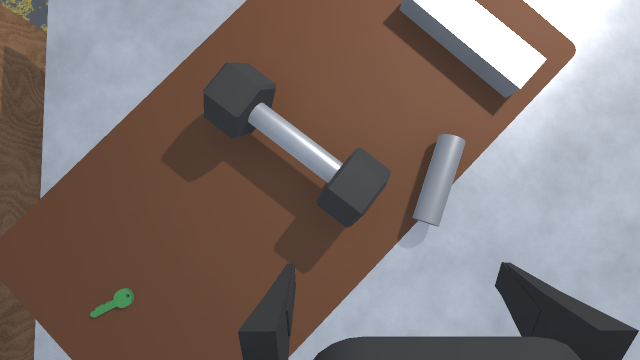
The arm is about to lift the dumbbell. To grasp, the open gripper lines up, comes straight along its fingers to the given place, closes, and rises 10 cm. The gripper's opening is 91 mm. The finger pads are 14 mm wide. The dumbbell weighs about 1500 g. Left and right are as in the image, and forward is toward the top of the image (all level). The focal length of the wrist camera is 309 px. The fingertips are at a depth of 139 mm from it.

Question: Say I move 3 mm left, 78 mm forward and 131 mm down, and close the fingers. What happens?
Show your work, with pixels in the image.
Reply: Open fingertips: [306, 154] and [408, 153]
Their height above the table: 54 mm
Way in: clear.
The fingers overlap it by 12 mm from their tips.
They meet a corner or a slope.
That's too steep for friction to hold.
Answer: It slips out of the fingers as they lift.
